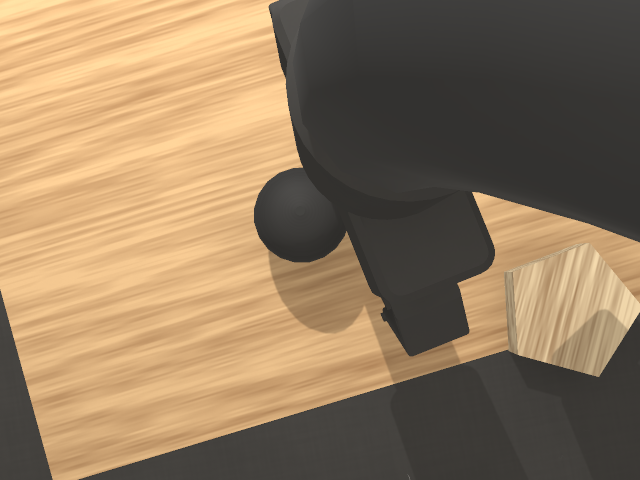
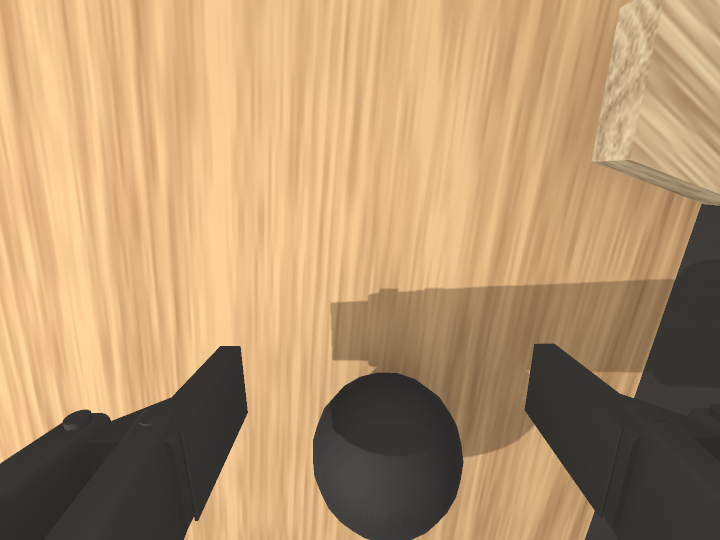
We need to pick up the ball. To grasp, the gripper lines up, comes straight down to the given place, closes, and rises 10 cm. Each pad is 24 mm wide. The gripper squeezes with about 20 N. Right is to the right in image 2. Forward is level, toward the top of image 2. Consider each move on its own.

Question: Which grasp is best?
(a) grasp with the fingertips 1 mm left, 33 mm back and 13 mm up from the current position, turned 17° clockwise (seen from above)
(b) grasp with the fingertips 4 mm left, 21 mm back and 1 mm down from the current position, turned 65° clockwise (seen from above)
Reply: (b)

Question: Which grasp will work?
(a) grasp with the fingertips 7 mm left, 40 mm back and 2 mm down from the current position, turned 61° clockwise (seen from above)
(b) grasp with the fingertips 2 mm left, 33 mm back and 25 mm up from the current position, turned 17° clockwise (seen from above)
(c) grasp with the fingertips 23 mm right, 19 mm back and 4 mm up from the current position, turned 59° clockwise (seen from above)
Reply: (a)

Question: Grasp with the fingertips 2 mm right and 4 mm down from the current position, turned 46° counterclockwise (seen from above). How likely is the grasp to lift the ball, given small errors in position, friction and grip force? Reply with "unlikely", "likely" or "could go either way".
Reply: unlikely

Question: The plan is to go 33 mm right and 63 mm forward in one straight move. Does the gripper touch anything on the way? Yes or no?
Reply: No

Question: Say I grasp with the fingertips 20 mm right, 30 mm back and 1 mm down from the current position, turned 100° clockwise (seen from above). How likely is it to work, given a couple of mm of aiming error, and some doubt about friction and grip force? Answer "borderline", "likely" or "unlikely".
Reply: likely

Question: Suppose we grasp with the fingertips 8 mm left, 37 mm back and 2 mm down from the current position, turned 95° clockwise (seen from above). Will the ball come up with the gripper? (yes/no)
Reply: yes

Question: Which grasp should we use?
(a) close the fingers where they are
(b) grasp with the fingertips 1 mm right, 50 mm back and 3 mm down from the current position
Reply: (b)

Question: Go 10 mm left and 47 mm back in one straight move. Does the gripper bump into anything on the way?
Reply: No.
